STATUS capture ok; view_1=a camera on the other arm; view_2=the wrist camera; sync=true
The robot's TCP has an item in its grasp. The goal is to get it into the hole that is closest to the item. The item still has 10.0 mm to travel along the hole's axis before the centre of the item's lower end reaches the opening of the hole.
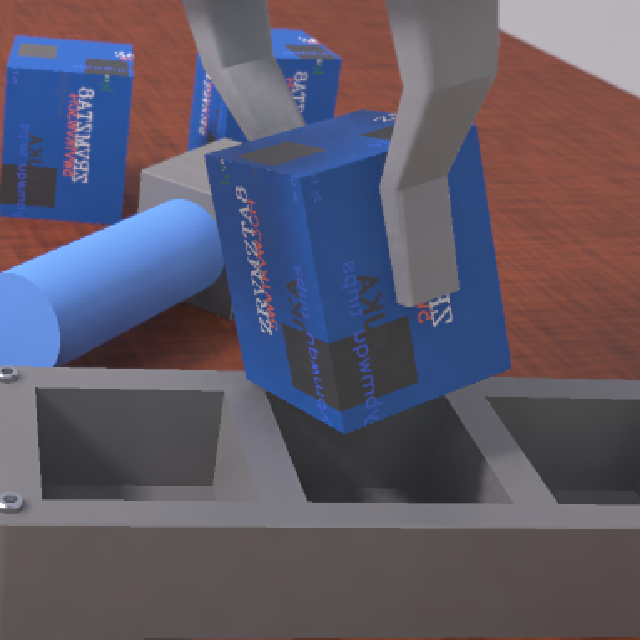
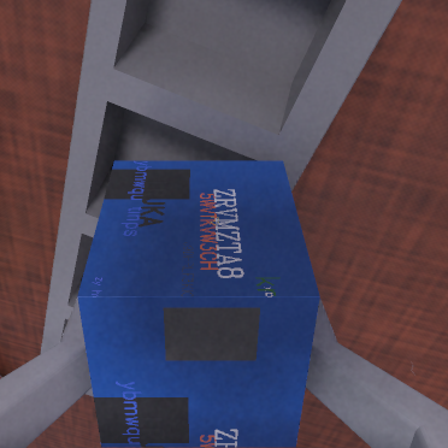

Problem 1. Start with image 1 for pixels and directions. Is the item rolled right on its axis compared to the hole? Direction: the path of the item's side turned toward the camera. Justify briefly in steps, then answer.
Across its leading end, its midline runs from [292, 404] to [451, 345]
Matched to the hole, that would run from [281, 395] to [465, 353]
So it's rolled about 18° right
=> Yes
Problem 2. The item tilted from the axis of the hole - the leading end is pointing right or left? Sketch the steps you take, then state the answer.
Leading end at [373, 374]
50 mm back along its center line: [336, 150]
If it were straight, that would be at [409, 155]
The difference has a component of 73.8 px left
At about 4.93 px/mm, that's 73.8 / 4.93 = 15.0 mm
Its tail end leans asin(15.0 / 50) = 17° that way, so its leading end points right
=> Right
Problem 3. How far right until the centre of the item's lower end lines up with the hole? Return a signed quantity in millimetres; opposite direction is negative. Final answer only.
4.1
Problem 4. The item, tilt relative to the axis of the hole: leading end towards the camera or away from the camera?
Towards
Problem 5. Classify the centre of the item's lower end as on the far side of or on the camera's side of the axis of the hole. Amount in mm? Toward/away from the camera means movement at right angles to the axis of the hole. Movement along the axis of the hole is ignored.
11.2 mm to the far side
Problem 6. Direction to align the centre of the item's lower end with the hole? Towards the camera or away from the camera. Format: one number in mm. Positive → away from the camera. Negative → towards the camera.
-11.2
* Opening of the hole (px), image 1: [382, 444]
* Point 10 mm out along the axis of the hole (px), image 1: [389, 402]
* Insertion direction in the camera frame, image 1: [-0.09, 0.94, 0.34]
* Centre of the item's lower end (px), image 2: [198, 231]
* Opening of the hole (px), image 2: [166, 190]
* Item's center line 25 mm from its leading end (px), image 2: [198, 290]
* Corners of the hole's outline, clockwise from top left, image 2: [107, 101], [264, 163], [214, 263], [85, 213]
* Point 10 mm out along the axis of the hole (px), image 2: [156, 214]
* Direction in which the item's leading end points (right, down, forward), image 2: [0.00, -0.58, 0.81]
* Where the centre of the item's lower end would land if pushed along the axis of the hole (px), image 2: [207, 206]
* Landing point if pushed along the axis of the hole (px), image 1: [367, 414]
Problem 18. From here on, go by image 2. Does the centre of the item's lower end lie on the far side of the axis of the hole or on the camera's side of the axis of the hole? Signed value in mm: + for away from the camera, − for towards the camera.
0.1
